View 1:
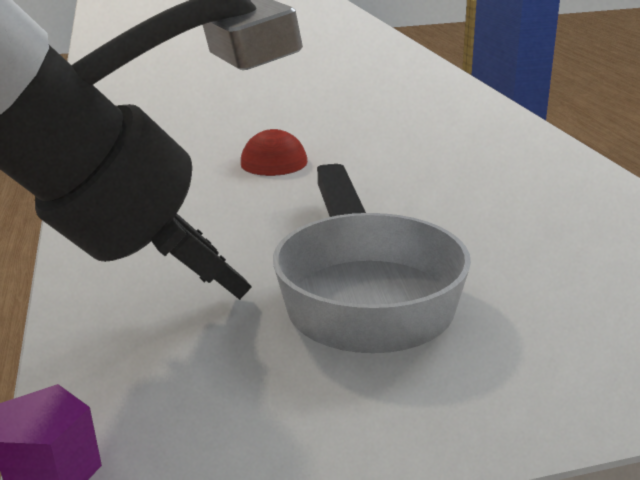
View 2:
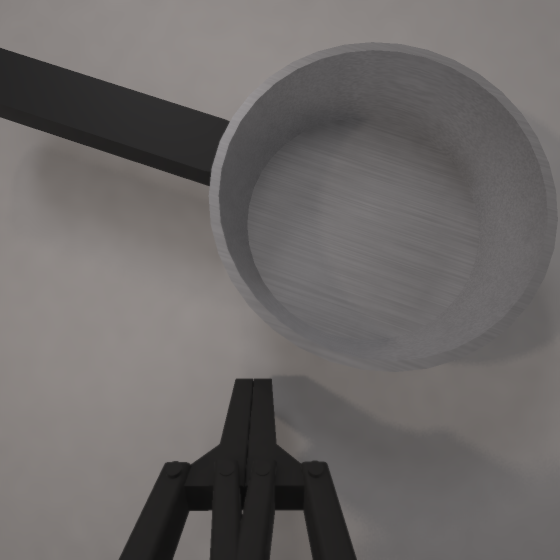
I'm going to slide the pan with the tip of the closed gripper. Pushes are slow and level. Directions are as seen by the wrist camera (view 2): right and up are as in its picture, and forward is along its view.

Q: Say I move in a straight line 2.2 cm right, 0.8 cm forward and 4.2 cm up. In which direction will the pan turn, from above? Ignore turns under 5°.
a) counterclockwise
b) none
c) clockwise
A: b

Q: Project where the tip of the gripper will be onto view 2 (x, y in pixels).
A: (307, 281)

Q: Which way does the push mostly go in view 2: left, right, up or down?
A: up

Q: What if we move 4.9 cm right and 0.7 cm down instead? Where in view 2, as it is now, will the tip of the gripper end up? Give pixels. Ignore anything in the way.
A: (379, 406)
